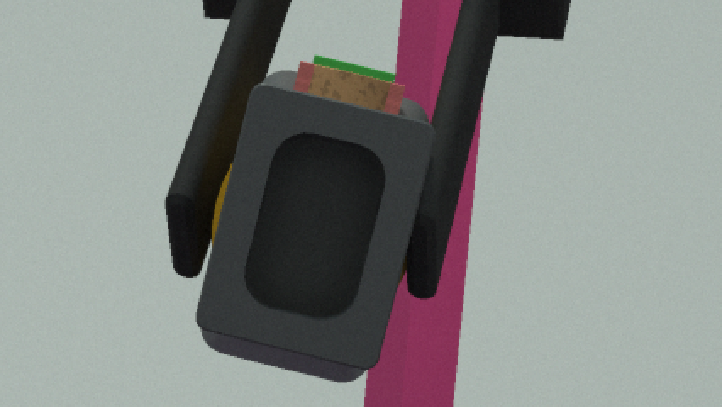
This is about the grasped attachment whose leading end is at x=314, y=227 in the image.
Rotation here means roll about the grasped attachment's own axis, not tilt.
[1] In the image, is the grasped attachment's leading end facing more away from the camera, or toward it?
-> Toward
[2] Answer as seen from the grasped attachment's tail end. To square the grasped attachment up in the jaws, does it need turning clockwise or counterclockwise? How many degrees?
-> Clockwise, 8.9°
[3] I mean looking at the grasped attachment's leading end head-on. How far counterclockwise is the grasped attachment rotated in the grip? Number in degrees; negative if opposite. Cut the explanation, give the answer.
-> -8.9
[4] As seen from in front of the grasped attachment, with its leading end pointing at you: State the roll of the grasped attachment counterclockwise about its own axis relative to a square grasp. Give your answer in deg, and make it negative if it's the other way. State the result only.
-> -8.9
